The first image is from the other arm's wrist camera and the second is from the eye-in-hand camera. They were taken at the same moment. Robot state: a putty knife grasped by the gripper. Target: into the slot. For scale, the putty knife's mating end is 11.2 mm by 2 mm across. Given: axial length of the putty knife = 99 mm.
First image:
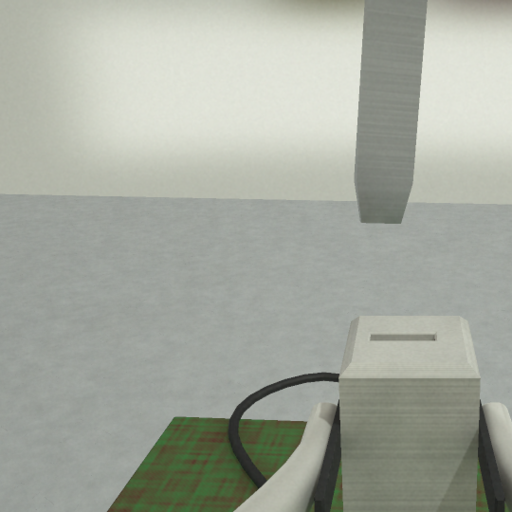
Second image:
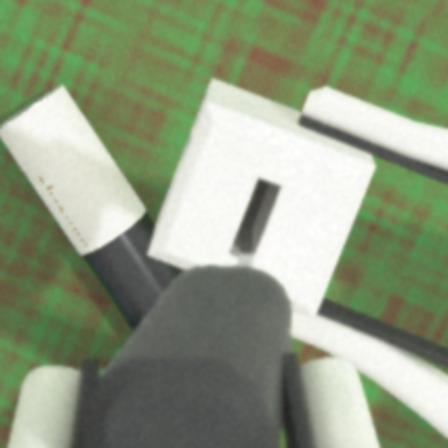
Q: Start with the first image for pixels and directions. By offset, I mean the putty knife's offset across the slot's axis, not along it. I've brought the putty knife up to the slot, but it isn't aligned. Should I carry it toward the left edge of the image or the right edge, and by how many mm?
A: The right edge, 4.2 mm
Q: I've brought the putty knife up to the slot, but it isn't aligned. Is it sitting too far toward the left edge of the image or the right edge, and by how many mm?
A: The left edge, 4.2 mm
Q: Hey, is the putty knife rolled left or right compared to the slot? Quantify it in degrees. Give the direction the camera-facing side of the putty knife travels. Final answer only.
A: right, 18.8 degrees
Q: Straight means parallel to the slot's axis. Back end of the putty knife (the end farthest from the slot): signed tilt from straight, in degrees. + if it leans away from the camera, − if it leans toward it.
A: 5.1°
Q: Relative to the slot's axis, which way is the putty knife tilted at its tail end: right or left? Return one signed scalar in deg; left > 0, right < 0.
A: -4.6
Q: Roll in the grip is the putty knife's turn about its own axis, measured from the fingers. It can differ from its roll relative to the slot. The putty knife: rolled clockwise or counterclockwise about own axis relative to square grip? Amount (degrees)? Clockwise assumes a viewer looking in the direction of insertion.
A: clockwise, 4.0 degrees
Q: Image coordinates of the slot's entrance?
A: [402, 336]
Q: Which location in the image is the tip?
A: [380, 223]
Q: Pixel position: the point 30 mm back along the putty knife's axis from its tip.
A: [392, 61]
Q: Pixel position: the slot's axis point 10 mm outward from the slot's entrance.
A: [402, 290]
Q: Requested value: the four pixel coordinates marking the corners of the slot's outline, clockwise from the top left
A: [370, 332], [434, 332], [435, 340], [369, 340]
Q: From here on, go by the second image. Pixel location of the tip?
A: [249, 286]
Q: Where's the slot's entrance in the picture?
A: [254, 221]
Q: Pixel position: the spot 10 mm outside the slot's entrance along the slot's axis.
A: [254, 235]
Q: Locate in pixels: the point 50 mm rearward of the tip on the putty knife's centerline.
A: [221, 355]
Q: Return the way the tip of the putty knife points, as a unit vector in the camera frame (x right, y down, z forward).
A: [0.10, -0.04, 0.99]
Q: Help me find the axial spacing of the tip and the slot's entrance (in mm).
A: 24.1 mm
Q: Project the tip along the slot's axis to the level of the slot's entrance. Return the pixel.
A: [250, 247]
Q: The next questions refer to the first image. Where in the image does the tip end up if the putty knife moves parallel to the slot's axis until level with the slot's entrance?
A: [382, 337]
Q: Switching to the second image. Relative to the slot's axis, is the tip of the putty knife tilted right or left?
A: right
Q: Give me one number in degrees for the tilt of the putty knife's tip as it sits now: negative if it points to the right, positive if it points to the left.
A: -3.2°
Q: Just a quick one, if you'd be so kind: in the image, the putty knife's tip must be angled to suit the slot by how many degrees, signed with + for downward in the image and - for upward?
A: -6.0°
